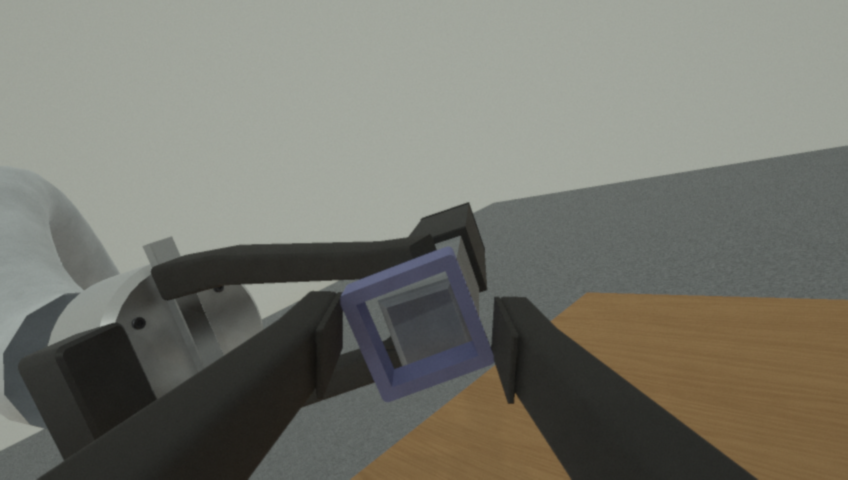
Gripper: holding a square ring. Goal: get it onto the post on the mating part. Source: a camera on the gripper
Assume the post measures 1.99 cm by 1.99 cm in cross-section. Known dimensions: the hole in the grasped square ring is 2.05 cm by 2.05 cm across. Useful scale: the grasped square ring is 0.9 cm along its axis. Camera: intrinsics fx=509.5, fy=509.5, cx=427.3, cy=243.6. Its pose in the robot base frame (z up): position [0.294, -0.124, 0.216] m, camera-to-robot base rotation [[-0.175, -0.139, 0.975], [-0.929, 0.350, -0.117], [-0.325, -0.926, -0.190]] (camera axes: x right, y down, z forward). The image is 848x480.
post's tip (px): [427, 328]
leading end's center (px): [418, 316]
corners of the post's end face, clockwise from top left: [386, 307], [447, 288], [469, 348], [408, 366]
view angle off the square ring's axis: 19 degrees
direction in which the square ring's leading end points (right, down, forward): [-0.01, -0.19, 0.98]
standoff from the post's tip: 4 mm
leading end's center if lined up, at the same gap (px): [425, 334]
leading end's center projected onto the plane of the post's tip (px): [420, 310]
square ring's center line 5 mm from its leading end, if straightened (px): [415, 323]
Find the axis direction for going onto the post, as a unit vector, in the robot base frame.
[0.96, -0.27, -0.04]
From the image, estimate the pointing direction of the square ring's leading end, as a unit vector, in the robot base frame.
[0.98, -0.17, -0.01]
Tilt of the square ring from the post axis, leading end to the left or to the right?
left
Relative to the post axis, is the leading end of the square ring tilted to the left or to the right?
left
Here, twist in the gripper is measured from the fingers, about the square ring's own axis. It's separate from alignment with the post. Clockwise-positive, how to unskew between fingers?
+23°
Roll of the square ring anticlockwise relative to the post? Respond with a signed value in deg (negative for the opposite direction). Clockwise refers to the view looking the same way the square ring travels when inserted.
2
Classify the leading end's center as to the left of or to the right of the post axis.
left
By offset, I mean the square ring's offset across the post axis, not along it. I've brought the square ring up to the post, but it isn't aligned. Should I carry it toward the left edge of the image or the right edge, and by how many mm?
The right edge, 3 mm
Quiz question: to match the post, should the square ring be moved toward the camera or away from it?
Away from it
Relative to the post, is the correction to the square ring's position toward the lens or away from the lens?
Away from the lens
